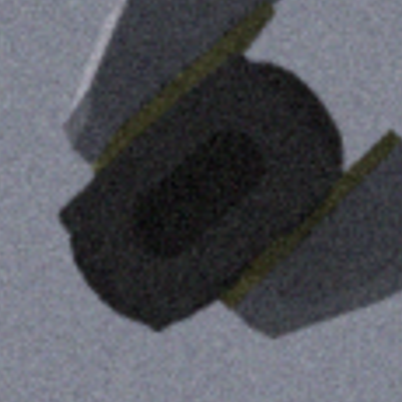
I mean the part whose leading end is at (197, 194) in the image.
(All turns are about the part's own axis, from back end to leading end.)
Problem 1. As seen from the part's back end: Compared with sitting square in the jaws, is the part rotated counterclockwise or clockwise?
counterclockwise
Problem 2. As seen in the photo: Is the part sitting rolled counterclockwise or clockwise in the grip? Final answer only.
clockwise
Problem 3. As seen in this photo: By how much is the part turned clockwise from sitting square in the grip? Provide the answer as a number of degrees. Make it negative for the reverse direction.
4.5
